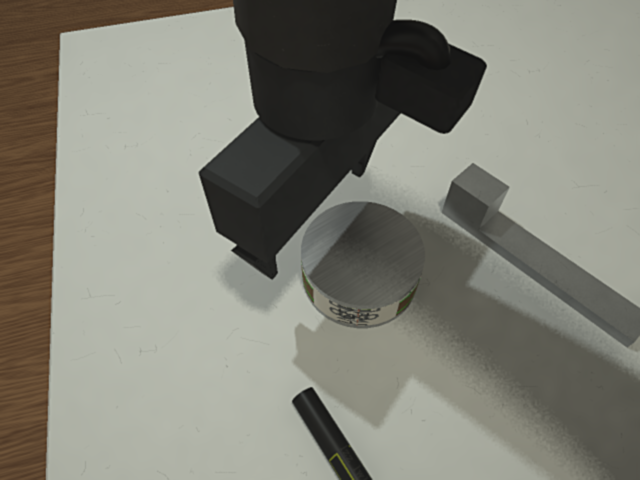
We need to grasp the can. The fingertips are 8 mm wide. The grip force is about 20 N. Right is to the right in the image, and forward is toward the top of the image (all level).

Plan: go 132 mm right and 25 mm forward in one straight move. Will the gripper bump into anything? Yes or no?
No
